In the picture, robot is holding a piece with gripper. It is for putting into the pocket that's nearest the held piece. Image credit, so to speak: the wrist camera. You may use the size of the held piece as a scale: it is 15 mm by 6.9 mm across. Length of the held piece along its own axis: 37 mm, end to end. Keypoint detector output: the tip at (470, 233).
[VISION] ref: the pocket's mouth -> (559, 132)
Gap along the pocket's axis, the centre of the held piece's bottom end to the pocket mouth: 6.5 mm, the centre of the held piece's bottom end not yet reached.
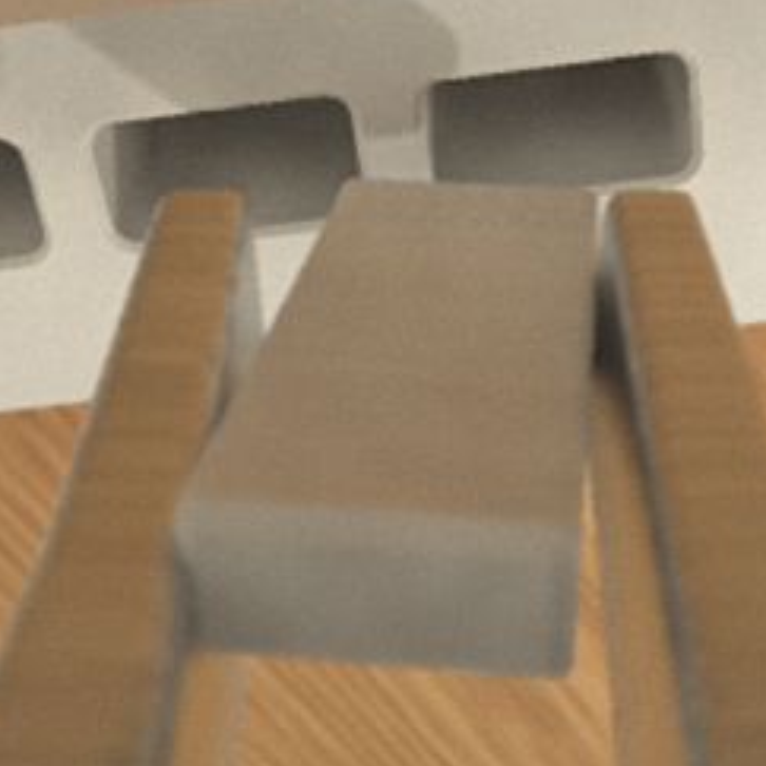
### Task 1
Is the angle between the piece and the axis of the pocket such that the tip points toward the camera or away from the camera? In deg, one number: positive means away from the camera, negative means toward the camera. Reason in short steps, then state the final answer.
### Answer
If it were straight, the piece would be seen about 27° from end-on
It's seen about 22° from end-on
Its rear end leans 27 - 22 = 5° toward the camera, so its tip points away from the camera
Final answer: 5
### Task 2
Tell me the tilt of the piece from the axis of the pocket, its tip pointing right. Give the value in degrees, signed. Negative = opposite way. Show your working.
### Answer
Tip at (470, 233)
30 mm back along its center line: (397, 504)
If it were straight, that would be at (489, 558)
The difference has a component of 82.6 px left
At about 24.28 px/mm, that's 82.6 / 24.28 = 3.4 mm
Its rear end leans asin(3.4 / 30) = 7° that way, so its tip points right
Final answer: 7
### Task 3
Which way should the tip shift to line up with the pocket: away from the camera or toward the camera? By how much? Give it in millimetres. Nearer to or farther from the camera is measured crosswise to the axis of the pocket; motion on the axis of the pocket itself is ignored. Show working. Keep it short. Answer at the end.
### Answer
Tip at (470, 233), pocket at (559, 132)
Gap along the axis ≈ 6.5 mm
Pushed straight in, it lands at (468, 186)
Its miss has a component of 42.4 px away from the camera
Scale that way ≈ 14.74 px/mm
Offset = 42.4 / 14.74 = 2.9 mm
Final answer: toward, 2.9 mm
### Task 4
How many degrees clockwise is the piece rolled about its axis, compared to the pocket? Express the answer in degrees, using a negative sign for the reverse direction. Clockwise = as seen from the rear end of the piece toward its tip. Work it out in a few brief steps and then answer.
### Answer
Across its tip, its midline runs from (361, 227) to (582, 239)
Matched to the pocket, that would run from (362, 241) to (582, 225)
So it's rolled about 8° clockwise
Final answer: 8
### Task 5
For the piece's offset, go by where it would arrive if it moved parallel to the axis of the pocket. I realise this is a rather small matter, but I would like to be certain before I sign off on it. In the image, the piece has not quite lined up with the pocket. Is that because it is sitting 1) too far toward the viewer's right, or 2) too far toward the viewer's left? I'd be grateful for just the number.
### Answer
2
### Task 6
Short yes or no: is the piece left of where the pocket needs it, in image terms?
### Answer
Yes
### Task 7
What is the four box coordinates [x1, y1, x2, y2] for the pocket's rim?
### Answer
[418, 51, 696, 208]
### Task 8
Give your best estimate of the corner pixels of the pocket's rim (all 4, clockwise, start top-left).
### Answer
(418, 86), (689, 51), (696, 176), (436, 208)
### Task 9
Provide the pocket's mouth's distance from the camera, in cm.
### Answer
9.4 cm
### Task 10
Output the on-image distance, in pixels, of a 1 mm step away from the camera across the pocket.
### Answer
15.0
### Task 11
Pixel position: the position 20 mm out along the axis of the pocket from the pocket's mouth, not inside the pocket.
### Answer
(590, 288)
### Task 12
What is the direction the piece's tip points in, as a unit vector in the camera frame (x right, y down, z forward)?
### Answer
[0.13, -0.39, 0.91]
